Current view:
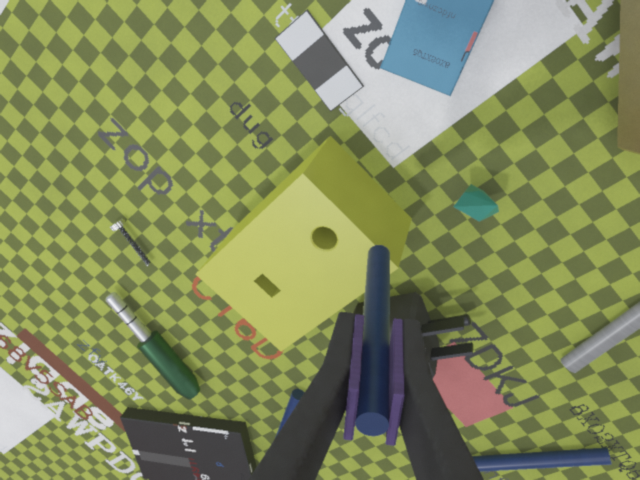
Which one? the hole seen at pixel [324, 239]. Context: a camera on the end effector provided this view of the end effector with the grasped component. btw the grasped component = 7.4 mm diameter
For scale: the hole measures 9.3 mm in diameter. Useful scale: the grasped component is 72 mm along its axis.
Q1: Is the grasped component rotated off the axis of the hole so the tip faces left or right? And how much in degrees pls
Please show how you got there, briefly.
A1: Tip at (378, 254)
50 mm back along its center line: (374, 357)
If it were straight, that would be at (344, 354)
The difference has a component of 28.2 px right
At about 3.99 px/mm, that's 28.2 / 3.99 = 7.1 mm
Its tail end leans asin(7.1 / 50) = 8° that way, so its tip points left
Answer: Left, 8°
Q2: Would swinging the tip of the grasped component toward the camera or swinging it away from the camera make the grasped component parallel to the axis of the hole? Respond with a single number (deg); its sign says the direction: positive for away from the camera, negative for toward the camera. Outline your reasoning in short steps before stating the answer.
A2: Tip at (378, 254)
50 mm back along its center line: (374, 357)
If it were straight, that would be at (344, 354)
The difference has a component of 8.1 px toward the camera
At about 2.98 px/mm, that's 8.1 / 2.98 = 2.7 mm
Its tail end leans asin(2.7 / 50) = 3° that way, so its tip points away from the camera
Answer: -3
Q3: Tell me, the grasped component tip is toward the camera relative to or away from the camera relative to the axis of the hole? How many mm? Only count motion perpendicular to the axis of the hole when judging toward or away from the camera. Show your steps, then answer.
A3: Tip at (378, 254), hole at (324, 239)
Gap along the axis ≈ 9.5 mm
Pushed straight in, it lands at (383, 240)
Its miss has a component of 22.4 px toward the camera
Scale that way ≈ 2.46 px/mm
Offset = 22.4 / 2.46 = 9.1 mm
Answer: Toward, 9.1 mm
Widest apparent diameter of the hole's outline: 26 px
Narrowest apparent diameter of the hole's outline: 22 px
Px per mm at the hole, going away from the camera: 2.4
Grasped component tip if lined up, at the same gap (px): (317, 252)
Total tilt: 9°
